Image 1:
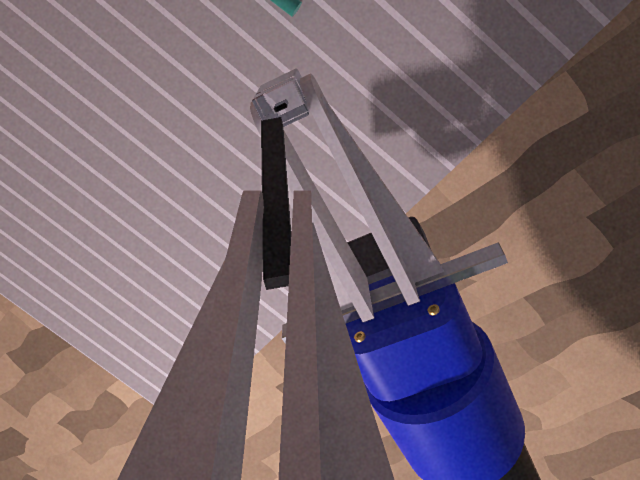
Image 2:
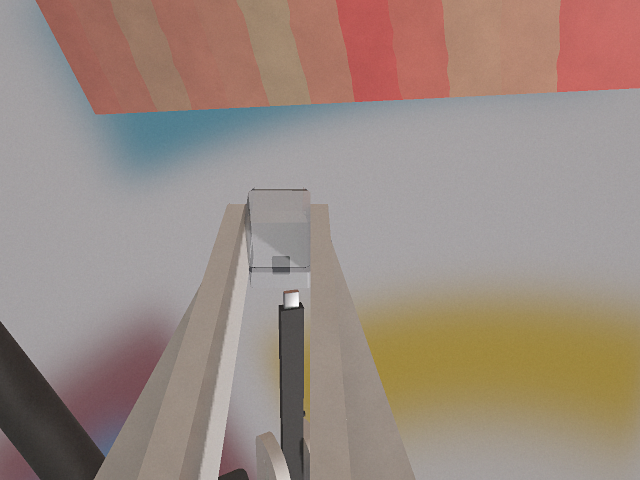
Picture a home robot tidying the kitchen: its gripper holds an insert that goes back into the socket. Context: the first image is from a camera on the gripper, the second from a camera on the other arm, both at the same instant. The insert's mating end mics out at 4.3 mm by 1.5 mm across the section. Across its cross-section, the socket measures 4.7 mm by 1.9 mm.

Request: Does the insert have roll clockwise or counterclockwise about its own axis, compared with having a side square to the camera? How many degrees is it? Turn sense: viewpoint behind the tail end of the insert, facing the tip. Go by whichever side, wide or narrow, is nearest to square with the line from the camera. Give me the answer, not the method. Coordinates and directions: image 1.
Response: 10 deg counterclockwise

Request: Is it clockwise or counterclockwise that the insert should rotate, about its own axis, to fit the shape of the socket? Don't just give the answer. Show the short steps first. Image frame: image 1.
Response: Across its tip, its midline runs from [265, 117] to [278, 115]
Matched to the socket, that would run from [265, 119] to [277, 113]
So it's rolled about 16° clockwise
Answer: counterclockwise

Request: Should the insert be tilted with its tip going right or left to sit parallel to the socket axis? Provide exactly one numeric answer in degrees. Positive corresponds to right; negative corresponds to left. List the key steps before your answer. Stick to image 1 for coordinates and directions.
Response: Tip at [271, 116]
50 mm back along its center line: [275, 204]
If it were straight, that would be at [251, 166]
The difference has a component of 21.9 px right
At about 3.9 px/mm, that's 21.9 / 3.9 = 5.6 mm
Its tail end leans asin(5.6 / 50) = 6° that way, so its tip points left
Answer: 6

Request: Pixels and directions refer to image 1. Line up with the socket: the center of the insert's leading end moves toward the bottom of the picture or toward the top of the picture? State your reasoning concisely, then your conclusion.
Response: Tip at [271, 116], socket at [280, 107]
Gap along the axis ≈ 7.2 mm
Pushed straight in, it lands at [274, 110]
Its miss has a component of 3.2 px toward the bottom of the picture
Scale that way ≈ 2.96 px/mm
Offset = 3.2 / 2.96 = 1.1 mm
Answer: up

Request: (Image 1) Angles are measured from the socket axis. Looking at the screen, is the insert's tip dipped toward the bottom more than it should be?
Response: No
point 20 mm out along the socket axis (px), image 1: [274, 123]
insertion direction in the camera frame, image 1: [0.03, -0.44, 0.90]
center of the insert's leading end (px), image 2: [291, 291]
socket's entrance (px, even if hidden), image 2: [281, 272]
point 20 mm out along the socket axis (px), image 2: [283, 322]
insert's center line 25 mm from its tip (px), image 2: [291, 364]
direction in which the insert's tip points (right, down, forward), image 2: [0.01, -0.90, -0.44]
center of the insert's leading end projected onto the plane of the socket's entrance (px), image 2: [290, 272]

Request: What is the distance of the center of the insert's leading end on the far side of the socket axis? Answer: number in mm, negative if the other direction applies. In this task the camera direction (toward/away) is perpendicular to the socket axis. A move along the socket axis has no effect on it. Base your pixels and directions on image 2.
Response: -0.2

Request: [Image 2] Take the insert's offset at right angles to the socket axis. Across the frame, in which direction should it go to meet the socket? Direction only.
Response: left
